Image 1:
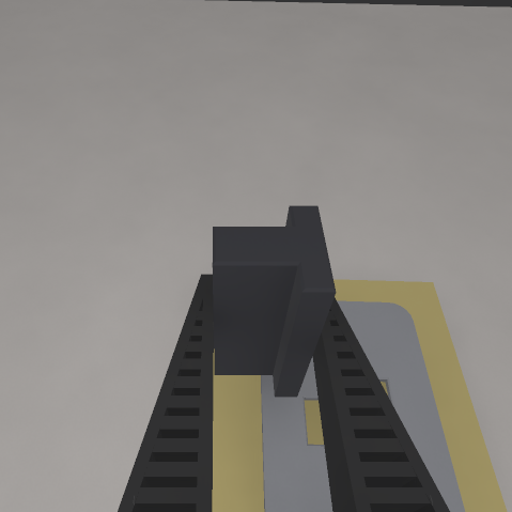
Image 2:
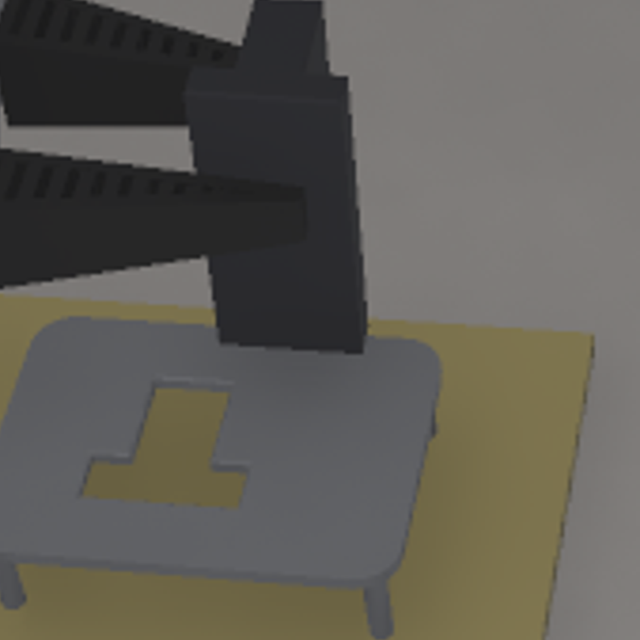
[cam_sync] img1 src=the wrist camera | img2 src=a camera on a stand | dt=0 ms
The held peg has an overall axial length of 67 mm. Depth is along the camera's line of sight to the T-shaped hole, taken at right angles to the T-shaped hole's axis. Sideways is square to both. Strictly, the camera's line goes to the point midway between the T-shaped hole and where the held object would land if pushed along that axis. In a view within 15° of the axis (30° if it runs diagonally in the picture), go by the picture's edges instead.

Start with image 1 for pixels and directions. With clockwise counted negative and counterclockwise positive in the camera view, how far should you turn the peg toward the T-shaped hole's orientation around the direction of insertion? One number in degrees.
-2°
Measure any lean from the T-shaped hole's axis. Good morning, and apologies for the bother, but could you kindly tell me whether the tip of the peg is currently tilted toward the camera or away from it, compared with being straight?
Toward
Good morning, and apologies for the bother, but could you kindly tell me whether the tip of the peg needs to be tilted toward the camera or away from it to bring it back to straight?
Away
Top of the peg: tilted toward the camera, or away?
Away
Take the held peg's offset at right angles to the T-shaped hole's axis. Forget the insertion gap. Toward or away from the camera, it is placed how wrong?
Too far away from the camera
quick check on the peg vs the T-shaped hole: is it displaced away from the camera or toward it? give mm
away from the camera, 1.6 mm
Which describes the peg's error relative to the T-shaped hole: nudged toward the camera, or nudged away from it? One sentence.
It's nudged away from the camera.
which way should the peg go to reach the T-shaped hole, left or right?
right
